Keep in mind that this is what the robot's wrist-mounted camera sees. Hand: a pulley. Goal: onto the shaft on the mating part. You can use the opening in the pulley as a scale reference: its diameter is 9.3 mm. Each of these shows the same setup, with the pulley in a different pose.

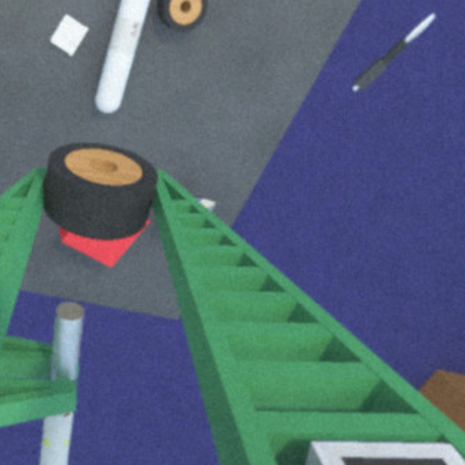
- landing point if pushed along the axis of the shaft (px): (87, 274)
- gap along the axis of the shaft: 26.4 mm

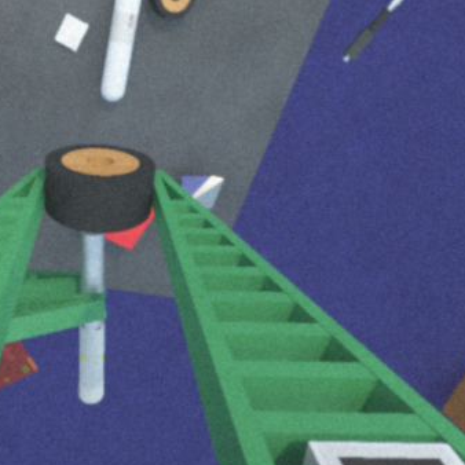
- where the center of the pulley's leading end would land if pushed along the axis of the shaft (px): (97, 244)
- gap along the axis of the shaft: 13.8 mm

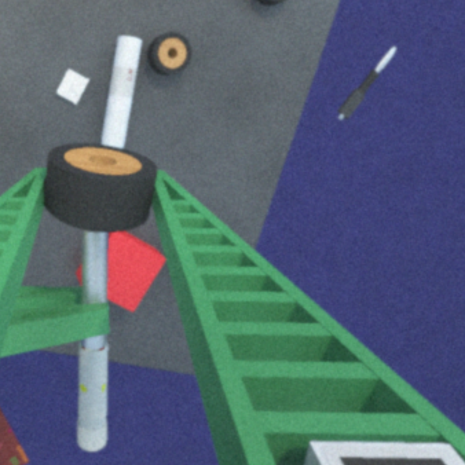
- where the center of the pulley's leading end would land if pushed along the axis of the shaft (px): (95, 229)
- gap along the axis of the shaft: 7.6 mm

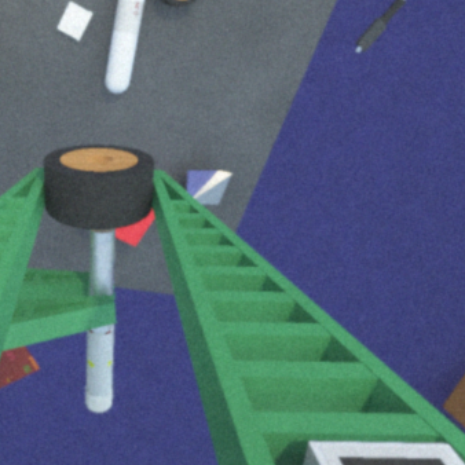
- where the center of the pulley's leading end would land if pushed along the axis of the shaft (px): (98, 227)
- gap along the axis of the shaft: 7.5 mm

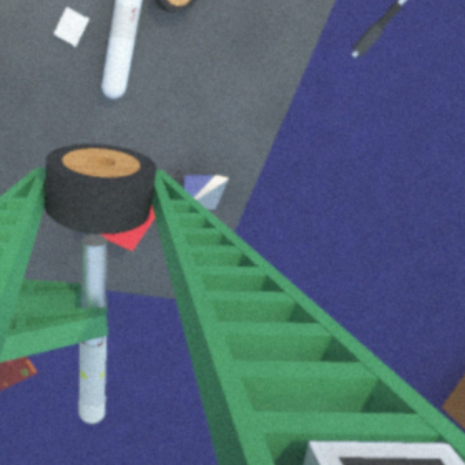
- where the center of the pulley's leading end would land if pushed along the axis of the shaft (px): (96, 238)
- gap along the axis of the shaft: 11.3 mm

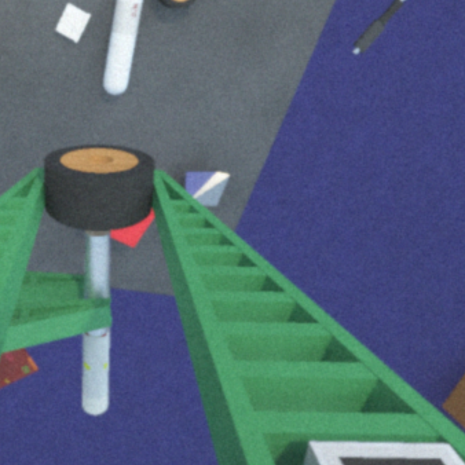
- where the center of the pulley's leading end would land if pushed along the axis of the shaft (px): (98, 230)
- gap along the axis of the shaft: 8.7 mm

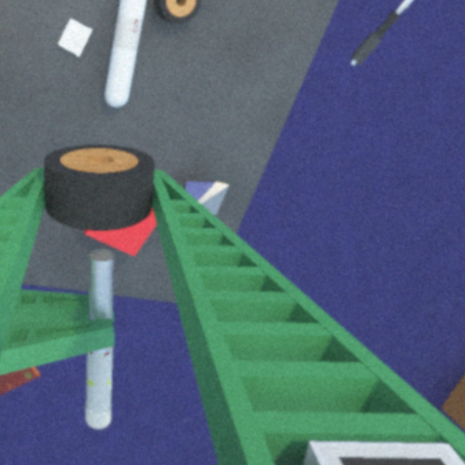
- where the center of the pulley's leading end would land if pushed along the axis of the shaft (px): (97, 259)
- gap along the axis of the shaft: 20.2 mm

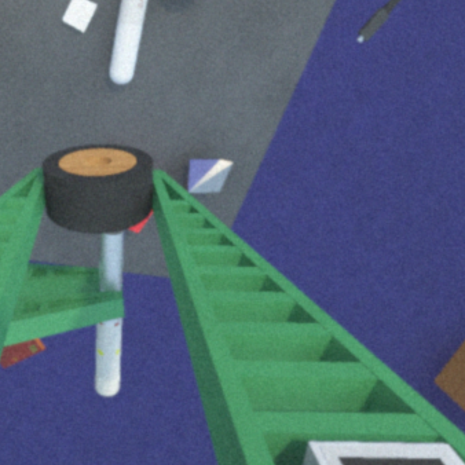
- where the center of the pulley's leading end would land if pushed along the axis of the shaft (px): (98, 240)
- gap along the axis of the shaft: 12.5 mm
